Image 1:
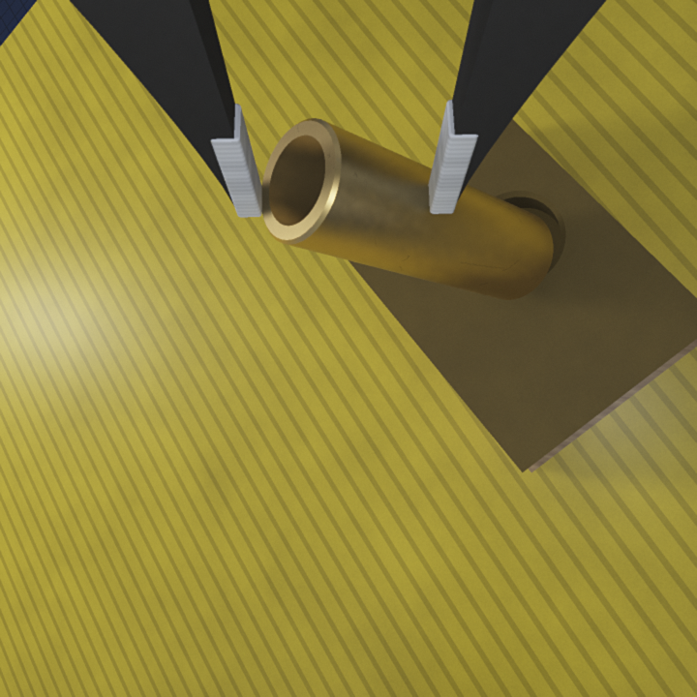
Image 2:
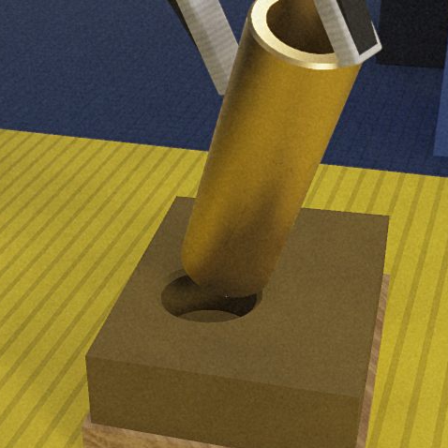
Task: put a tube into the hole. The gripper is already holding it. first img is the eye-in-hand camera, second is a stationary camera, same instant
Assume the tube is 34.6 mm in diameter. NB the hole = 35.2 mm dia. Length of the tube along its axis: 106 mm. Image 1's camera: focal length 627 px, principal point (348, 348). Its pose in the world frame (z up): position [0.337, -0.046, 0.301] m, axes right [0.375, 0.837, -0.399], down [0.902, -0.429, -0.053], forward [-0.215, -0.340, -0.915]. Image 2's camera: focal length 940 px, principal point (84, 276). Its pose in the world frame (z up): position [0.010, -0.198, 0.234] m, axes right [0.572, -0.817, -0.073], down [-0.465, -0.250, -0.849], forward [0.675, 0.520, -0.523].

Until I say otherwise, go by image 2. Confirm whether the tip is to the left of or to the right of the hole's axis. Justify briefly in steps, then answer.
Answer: Tip at (227, 259), hole at (208, 292)
Gap along the axis ≈ 10.7 mm
Pushed straight in, it lands at (227, 283)
Its miss has a component of 18.6 px to the right
Scale that way ≈ 2.72 px/mm
Offset = 18.6 / 2.72 = 6.8 mm
So: Right
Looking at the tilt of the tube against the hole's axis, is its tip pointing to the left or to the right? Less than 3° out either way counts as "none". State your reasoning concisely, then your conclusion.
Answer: Tip at (227, 259)
50 mm back along its center line: (260, 165)
If it were straight, that would be at (228, 132)
The difference has a component of 30.9 px to the right
At about 3.06 px/mm, that's 30.9 / 3.06 = 10.1 mm
Its top leans asin(10.1 / 50) = 12° that way, so its tip points to the left
So: Left
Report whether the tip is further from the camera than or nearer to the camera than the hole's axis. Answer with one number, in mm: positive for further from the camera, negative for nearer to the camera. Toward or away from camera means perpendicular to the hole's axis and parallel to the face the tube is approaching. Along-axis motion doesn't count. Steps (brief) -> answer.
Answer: Image 2: tip at (227, 259), hole at (208, 292)
Image 1: tip at (512, 255), hole at (514, 238)
Let g be the gap along the axis, d the offset away from image 2's camera, and s the offset to the right in image 2
s ≈ 6.8 mm
In image 2 it looks 12.2 mm out along the axis: 0.84 g + 0.54 d - 0.01 s = 12.2
In image 1 it looks -4.8 mm out along the axis: 0.26 g - 0.91 d - 0.32 s = -4.8
Solving: g = 10.8 mm, d = 6.0 mm
So: 6.0
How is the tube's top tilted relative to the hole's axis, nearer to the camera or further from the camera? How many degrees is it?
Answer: Nearer, 21°
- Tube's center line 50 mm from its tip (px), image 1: (429, 226)
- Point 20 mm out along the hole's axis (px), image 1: (506, 227)
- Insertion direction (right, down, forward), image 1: [0.40, 0.05, 0.92]
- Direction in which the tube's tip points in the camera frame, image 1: [0.73, 0.09, 0.68]
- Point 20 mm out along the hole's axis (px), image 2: (208, 245)
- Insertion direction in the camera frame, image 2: [0.07, 0.85, 0.52]
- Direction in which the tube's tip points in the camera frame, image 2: [-0.09, 0.59, 0.80]
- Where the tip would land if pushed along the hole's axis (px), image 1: (516, 260)
